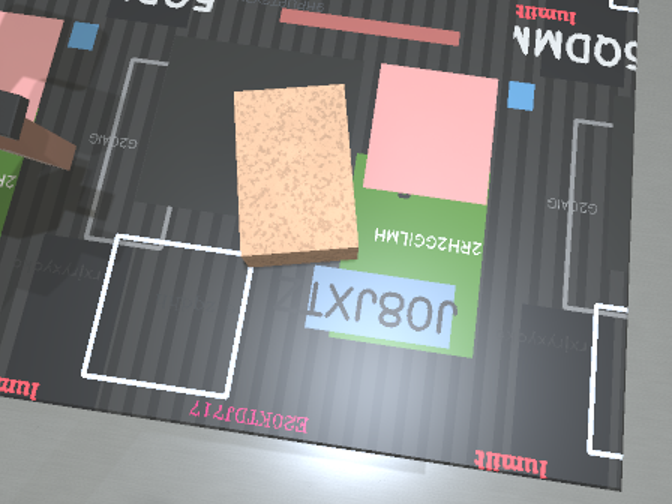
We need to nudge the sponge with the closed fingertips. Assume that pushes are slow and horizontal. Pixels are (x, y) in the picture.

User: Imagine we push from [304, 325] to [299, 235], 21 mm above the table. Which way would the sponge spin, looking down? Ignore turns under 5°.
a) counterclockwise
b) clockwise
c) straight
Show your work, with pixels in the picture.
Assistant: In the picture, it goes mostly up.
The center of mass is at [296, 176]. Projected to the push's height, it's at [295, 172].
The push's line passes through the center of mass.
Pushing up, through the center of mass, slides it with almost no turn.
Answer: c
